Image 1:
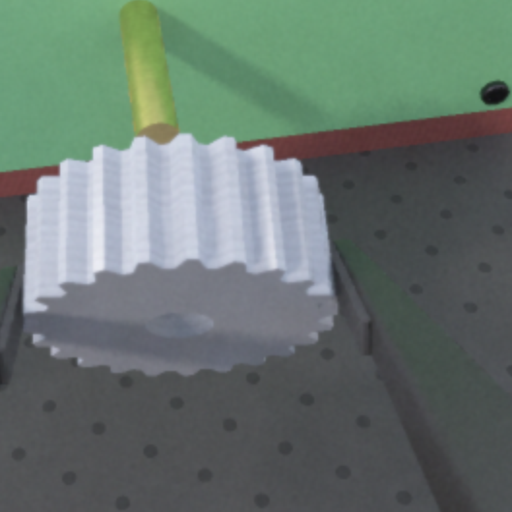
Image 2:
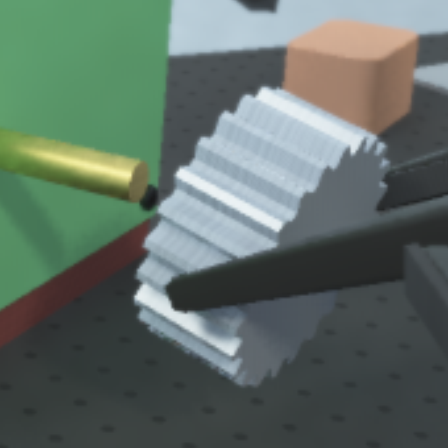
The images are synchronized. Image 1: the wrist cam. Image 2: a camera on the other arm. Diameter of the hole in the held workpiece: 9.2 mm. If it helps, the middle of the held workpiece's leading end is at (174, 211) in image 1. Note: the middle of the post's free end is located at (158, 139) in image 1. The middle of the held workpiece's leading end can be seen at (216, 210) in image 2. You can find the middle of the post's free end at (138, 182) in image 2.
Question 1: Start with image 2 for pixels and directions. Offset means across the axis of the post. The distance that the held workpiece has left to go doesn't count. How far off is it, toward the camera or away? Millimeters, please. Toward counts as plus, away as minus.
-1.4 mm
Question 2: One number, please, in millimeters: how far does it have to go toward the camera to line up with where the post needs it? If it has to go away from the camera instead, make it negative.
+1.4 mm
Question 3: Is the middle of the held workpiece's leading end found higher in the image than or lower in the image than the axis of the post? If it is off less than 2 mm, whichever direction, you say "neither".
neither
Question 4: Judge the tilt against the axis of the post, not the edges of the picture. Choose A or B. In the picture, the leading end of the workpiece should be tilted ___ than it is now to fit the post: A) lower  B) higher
A
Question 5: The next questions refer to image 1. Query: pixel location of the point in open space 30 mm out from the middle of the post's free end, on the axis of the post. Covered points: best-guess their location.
(183, 299)
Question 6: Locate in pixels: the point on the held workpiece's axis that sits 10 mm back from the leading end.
(177, 275)
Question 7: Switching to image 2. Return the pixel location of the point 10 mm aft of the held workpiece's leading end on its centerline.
(271, 241)
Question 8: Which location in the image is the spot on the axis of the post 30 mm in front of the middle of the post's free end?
(319, 225)
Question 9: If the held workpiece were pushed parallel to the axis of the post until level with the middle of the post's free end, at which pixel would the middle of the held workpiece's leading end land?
(140, 192)
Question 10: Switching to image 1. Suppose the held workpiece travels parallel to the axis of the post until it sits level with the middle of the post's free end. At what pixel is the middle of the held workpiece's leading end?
(163, 147)
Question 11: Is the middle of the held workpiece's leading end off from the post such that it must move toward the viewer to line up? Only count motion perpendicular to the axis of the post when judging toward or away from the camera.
yes
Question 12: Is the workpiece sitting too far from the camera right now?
Yes
